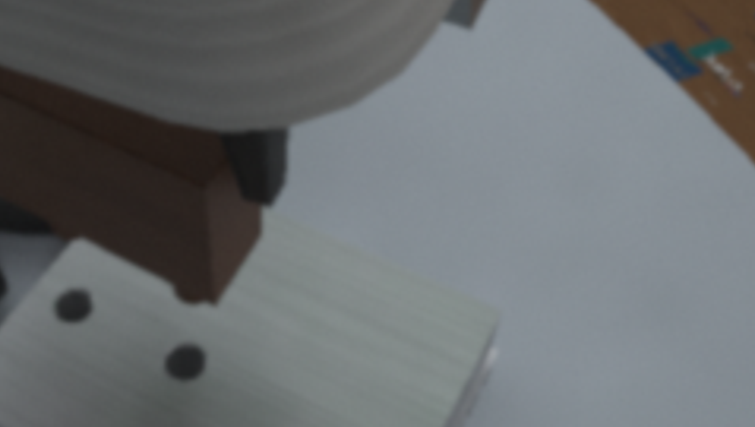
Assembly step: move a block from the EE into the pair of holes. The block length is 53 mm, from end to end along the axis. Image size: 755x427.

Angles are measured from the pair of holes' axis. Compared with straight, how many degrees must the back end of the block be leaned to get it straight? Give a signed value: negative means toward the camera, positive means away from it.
+9°
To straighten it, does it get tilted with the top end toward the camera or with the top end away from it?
Top away
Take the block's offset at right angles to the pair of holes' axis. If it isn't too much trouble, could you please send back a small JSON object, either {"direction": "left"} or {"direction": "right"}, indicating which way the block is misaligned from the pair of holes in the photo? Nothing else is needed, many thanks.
{"direction": "right"}
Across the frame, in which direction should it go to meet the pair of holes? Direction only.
left
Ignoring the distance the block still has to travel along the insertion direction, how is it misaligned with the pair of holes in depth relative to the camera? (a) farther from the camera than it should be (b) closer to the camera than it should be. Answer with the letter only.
a
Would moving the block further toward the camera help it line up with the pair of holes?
Yes
